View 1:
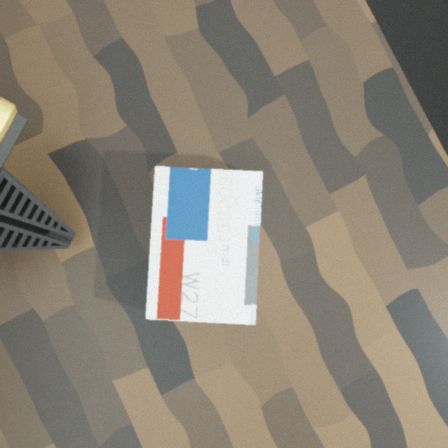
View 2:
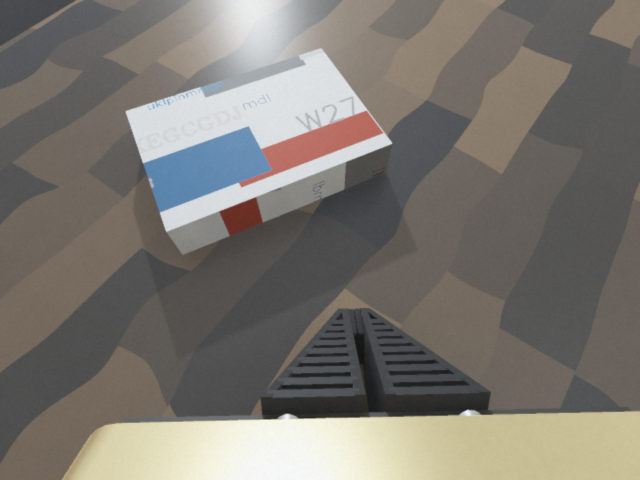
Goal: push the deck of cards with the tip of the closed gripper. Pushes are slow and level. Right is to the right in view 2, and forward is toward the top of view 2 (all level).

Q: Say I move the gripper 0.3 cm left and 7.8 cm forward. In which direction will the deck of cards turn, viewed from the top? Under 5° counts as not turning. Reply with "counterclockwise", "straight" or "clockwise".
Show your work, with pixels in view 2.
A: The push goes from (353, 322) to (337, 140).
In view 2, it goes mostly up.
The center of mass is at (258, 142). Projected to the push's height, it's at (259, 149).
The push's line passes right of the center of mass.
Pushing up, right of the center of mass, turns it counterclockwise.
Answer: counterclockwise
